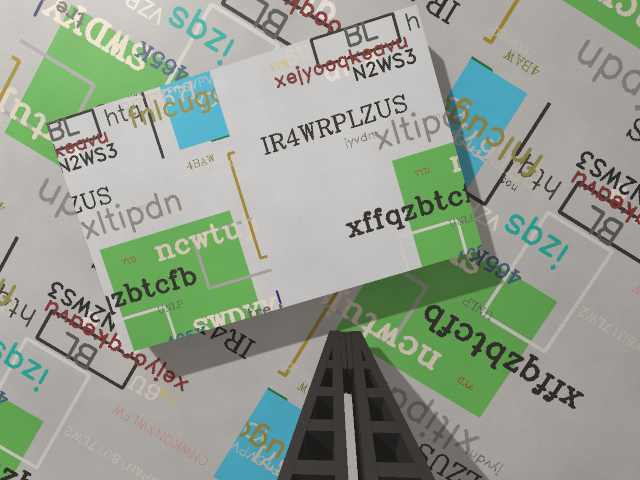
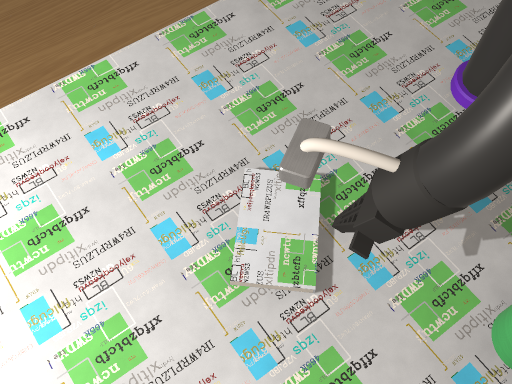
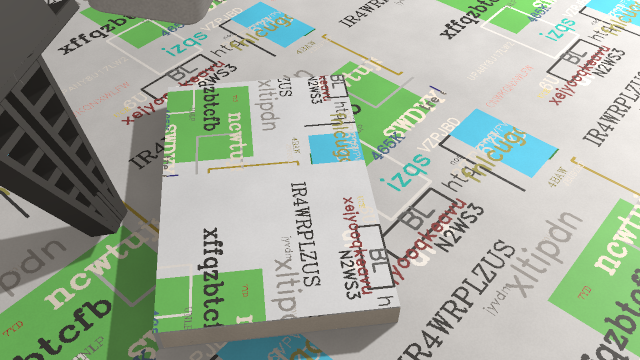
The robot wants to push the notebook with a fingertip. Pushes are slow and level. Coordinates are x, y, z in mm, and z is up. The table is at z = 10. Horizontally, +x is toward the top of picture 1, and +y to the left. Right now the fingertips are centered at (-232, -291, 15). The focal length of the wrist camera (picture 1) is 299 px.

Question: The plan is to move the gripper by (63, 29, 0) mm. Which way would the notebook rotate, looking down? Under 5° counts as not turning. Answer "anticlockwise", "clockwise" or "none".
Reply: none

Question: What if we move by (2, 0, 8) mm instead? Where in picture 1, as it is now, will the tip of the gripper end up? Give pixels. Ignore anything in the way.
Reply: (347, 346)

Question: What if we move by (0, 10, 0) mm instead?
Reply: (320, 343)

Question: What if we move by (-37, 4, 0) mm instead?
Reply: (335, 423)

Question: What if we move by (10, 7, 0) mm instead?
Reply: (327, 321)

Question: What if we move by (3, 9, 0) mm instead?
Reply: (324, 337)
